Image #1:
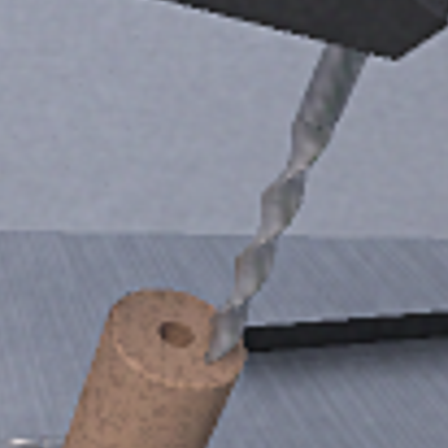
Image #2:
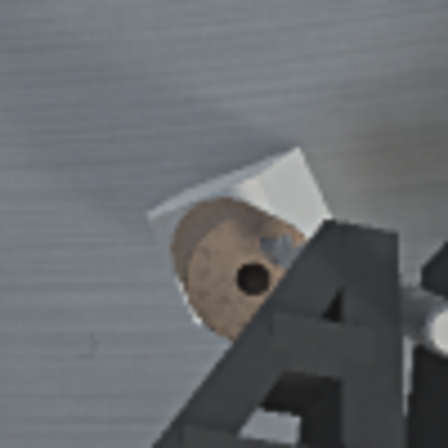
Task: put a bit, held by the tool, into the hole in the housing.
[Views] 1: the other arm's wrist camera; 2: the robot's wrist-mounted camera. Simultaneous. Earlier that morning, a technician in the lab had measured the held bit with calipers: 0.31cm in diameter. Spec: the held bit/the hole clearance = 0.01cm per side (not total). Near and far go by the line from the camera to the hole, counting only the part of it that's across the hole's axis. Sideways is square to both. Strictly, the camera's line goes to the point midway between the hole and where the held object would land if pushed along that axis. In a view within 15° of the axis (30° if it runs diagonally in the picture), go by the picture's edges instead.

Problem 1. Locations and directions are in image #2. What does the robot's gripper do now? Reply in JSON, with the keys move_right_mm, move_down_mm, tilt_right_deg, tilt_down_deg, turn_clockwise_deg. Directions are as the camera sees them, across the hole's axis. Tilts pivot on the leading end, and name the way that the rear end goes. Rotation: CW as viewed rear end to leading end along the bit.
{"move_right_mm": -1.8, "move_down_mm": 3.2, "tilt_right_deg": -4, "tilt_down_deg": -1, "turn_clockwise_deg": 0}

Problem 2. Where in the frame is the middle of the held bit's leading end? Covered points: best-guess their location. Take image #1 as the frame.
(213, 354)

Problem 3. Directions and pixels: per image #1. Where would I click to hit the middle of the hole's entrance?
(176, 334)

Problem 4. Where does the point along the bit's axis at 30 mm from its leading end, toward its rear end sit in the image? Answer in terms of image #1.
(323, 103)

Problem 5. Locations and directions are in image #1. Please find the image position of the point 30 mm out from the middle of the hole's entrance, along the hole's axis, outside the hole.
(281, 68)

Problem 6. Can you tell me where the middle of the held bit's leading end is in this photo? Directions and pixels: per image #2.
(274, 246)

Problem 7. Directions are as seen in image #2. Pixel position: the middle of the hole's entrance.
(253, 279)

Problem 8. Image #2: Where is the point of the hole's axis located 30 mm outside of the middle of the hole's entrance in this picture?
(296, 323)

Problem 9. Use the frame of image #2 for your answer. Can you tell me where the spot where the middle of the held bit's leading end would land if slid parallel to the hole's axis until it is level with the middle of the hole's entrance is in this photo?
(274, 246)

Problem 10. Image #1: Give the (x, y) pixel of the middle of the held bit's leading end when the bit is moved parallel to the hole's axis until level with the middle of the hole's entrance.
(212, 356)

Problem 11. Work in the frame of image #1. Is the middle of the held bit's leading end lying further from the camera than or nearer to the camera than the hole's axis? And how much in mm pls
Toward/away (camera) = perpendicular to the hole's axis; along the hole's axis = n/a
Nearer, 1 mm

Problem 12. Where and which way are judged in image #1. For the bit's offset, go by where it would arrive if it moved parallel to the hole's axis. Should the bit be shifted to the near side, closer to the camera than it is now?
No
